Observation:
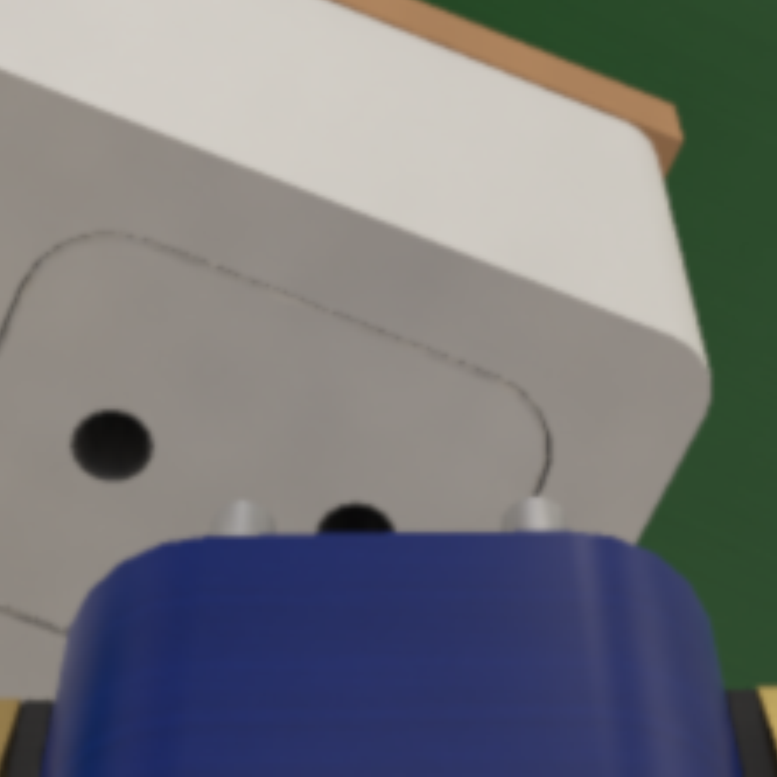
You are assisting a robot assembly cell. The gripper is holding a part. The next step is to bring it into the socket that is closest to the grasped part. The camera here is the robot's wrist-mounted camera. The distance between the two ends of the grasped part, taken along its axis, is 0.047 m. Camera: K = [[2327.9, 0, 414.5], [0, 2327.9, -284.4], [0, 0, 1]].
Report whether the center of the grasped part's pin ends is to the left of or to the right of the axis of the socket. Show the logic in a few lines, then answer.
Tip at (388, 523), socket at (234, 492)
Gap along the axis ≈ 13.8 mm
Pushed straight in, it lands at (388, 405)
Its miss has a component of 148.9 px right
Scale that way ≈ 13.98 px/mm
Offset = 148.9 / 13.98 = 10.7 mm
=> Right

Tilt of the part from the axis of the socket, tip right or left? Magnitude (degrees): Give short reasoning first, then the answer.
Tip at (388, 523)
20 mm back along its center line: (390, 737)
If it were straight, that would be at (388, 734)
The difference has a component of 2.4 px right
At about 17.46 px/mm, that's 2.4 / 17.46 = 0.1 mm
Its rear end leans asin(0.1 / 20) = 0° that way
=> 0 degrees

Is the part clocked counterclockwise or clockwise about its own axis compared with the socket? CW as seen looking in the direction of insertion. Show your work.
Across its tip, its midline runs from (211, 525) to (565, 520)
Matched to the socket, that would run from (225, 461) to (549, 583)
So it's rolled about 24° counterclockwise
=> Counterclockwise

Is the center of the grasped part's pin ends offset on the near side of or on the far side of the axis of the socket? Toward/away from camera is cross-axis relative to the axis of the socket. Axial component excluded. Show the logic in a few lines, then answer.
Tip at (388, 523), socket at (234, 492)
Gap along the axis ≈ 13.8 mm
Pushed straight in, it lands at (388, 405)
Its miss has a component of 93.7 px to the near side
Scale that way ≈ 12.26 px/mm
Offset = 93.7 / 12.26 = 7.6 mm
=> Near side

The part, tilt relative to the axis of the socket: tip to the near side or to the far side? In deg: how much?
1 degree to the near side
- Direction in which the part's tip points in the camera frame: [-0.02, -0.28, 0.96]
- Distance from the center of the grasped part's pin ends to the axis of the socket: 13.1 mm
